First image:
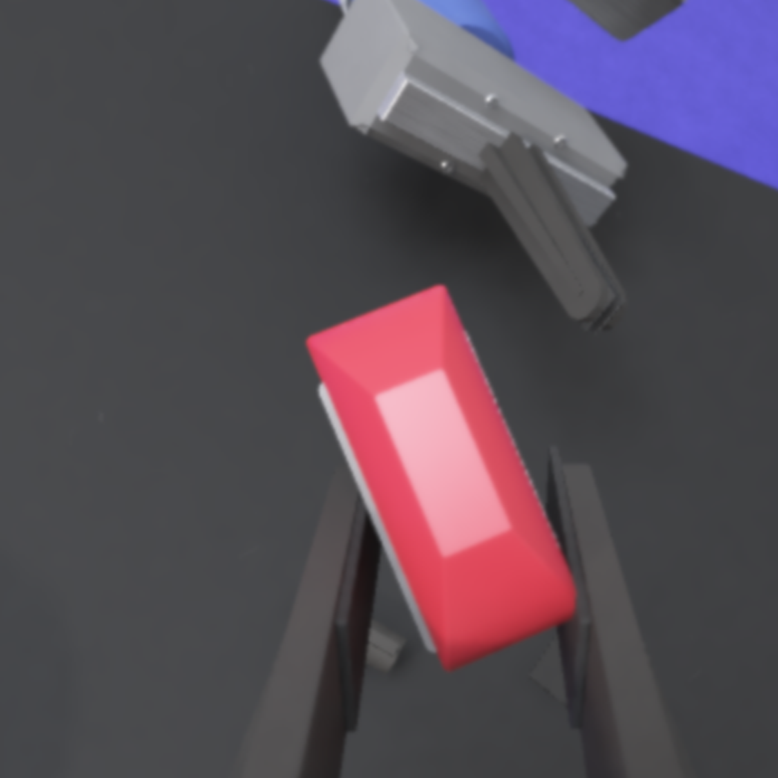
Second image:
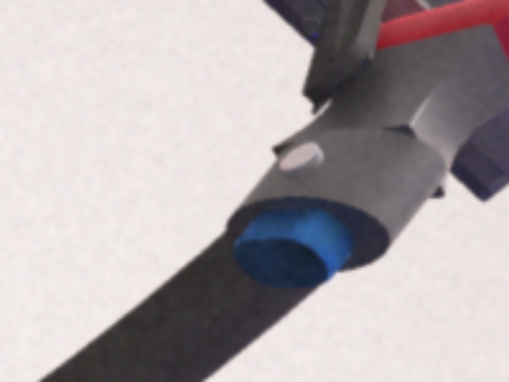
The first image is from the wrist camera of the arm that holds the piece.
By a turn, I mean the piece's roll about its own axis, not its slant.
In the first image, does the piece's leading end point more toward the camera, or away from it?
away

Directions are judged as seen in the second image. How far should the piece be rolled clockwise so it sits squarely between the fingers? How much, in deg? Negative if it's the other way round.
-23

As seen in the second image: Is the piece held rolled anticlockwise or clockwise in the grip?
clockwise
